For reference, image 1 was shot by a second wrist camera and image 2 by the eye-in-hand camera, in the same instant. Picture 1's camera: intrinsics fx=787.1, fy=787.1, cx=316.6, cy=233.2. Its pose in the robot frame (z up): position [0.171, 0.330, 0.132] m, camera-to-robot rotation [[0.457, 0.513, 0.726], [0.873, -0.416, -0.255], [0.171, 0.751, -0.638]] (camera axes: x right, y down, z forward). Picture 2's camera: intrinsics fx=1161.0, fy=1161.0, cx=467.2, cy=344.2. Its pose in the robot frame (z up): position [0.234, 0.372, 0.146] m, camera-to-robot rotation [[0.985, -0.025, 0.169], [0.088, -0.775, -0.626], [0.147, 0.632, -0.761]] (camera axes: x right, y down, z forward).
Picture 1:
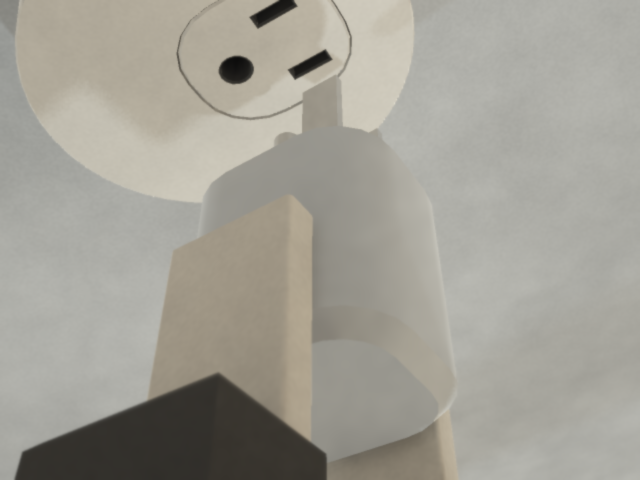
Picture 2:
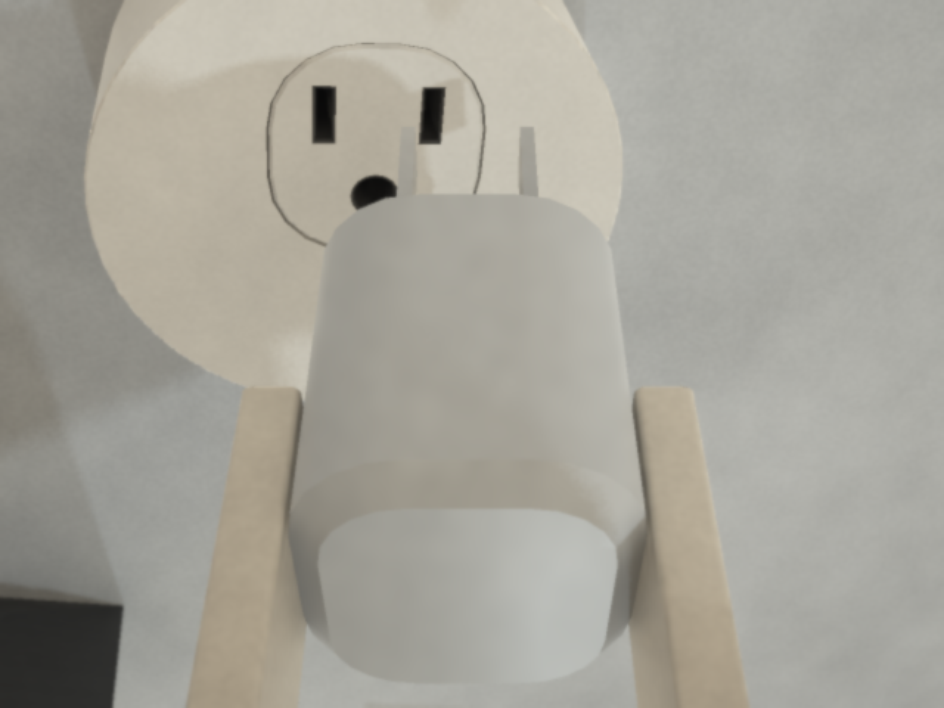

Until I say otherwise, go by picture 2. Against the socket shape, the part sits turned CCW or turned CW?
CCW
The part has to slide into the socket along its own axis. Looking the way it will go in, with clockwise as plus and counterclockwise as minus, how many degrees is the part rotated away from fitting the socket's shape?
-6°
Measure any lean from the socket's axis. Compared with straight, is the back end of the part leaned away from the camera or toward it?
Away from the camera
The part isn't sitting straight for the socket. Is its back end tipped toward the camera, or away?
Away
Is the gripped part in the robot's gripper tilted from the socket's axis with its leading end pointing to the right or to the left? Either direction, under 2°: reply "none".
right
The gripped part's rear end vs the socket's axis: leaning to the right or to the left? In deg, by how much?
9° left
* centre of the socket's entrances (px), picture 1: x=266, y=53
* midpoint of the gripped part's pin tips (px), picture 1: x=316, y=126
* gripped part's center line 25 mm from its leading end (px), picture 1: x=316, y=234
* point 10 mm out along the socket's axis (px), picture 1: x=274, y=91
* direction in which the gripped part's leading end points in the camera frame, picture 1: [0.00, -0.72, 0.69]
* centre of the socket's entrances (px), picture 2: x=376, y=154
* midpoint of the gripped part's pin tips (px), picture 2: x=467, y=185
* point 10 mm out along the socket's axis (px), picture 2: x=384, y=198
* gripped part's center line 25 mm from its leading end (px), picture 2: x=467, y=346
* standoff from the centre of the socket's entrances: 12 mm
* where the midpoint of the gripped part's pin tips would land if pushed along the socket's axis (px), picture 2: x=453, y=134
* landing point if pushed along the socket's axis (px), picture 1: x=305, y=81
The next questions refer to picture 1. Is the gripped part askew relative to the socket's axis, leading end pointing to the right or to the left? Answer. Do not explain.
right
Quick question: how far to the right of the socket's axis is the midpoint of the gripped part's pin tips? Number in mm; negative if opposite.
5
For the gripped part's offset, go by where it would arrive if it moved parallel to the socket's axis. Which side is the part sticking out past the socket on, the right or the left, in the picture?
right
